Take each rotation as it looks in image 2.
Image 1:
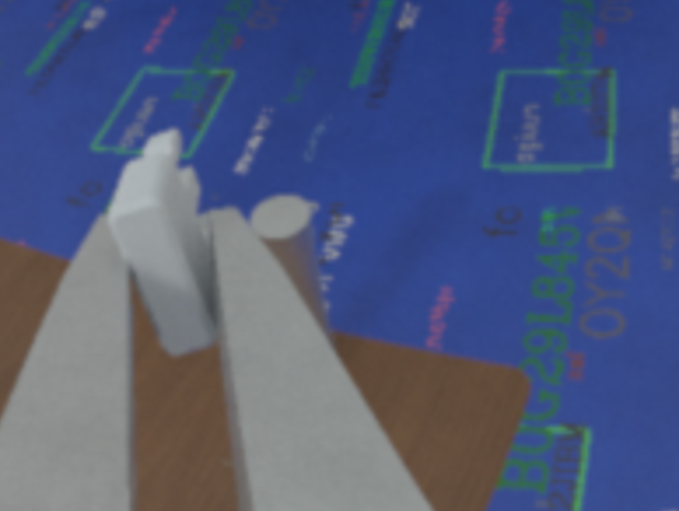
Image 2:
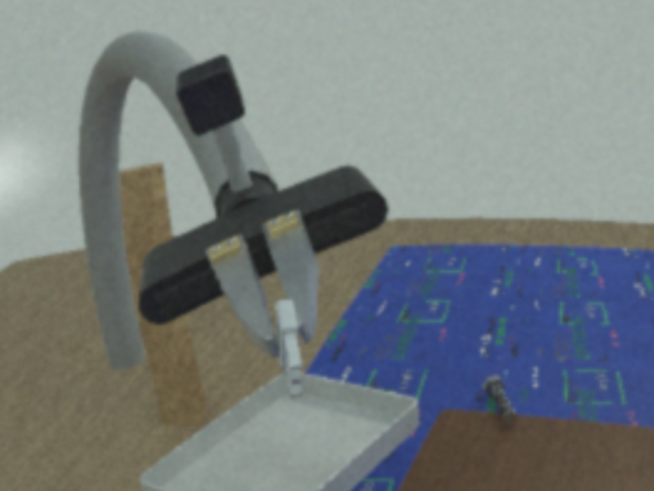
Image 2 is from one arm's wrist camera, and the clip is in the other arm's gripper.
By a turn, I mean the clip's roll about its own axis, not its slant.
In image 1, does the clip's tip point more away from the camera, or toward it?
Away

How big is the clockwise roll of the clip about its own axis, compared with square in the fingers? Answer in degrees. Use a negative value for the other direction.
18

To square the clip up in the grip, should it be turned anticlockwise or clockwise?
Anticlockwise
